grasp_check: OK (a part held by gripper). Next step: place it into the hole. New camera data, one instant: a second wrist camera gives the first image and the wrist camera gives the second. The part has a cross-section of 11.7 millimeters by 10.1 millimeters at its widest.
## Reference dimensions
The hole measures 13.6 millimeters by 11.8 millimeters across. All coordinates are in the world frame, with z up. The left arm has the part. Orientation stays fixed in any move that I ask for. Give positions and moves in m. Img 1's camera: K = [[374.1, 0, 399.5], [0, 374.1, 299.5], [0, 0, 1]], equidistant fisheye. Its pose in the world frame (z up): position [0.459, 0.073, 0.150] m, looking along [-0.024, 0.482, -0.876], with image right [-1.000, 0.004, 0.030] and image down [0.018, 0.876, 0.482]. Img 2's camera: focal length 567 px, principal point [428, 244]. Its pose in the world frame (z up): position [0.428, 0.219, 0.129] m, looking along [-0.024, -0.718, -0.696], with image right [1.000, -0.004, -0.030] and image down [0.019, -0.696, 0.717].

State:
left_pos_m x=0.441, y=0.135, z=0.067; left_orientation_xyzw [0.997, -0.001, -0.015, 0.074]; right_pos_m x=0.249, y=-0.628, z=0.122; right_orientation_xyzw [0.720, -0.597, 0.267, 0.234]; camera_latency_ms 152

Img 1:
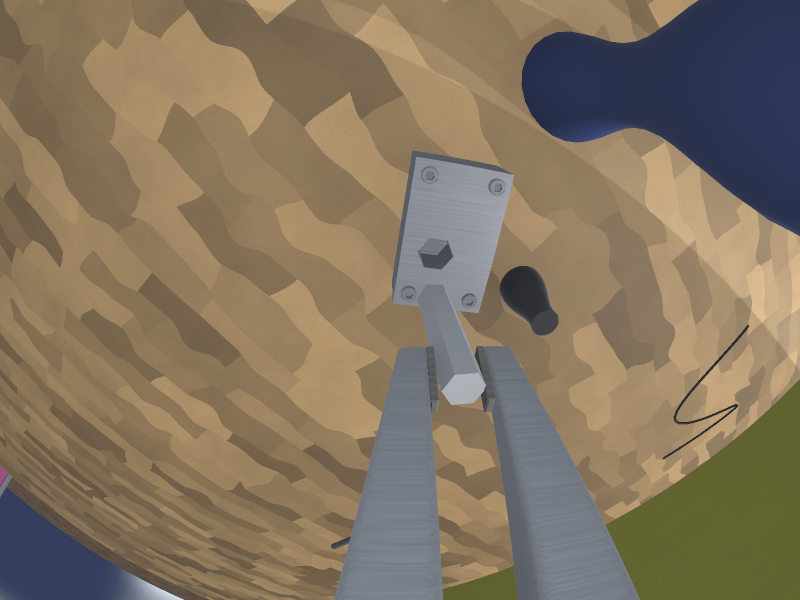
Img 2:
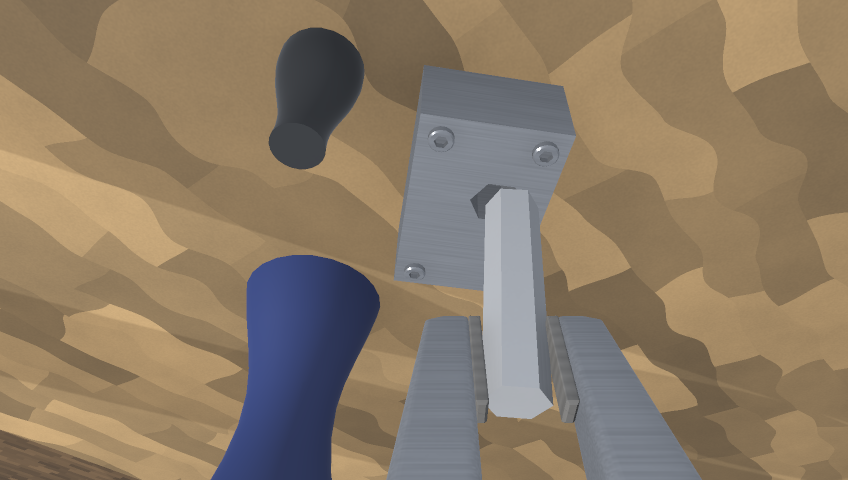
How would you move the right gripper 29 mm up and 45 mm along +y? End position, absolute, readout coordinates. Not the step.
x=0.249, y=-0.583, z=0.151
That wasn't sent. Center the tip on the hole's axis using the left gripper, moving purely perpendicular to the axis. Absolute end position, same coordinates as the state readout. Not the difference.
x=0.439, y=0.124, z=0.067
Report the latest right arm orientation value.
[0.720, -0.597, 0.267, 0.234]
